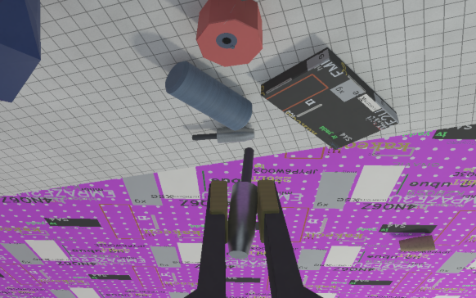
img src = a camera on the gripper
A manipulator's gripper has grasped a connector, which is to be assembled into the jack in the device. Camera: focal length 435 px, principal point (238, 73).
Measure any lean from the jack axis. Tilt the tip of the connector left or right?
Left
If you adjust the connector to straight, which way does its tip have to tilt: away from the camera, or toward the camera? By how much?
Toward the camera, 3 degrees
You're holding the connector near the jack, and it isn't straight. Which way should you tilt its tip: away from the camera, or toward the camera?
toward
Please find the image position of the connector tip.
(249, 149)
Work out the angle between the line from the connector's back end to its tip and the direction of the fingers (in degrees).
27 degrees
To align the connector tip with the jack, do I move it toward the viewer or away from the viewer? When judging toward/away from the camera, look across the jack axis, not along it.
Toward
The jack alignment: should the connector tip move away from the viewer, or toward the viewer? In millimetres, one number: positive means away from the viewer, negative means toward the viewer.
-6
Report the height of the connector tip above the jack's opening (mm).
57 mm
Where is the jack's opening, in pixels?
(226, 40)
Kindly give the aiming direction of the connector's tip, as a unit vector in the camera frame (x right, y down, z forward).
[0.10, -0.70, 0.71]
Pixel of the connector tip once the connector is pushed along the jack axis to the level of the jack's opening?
(249, 50)
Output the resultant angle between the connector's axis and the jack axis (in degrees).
5 degrees
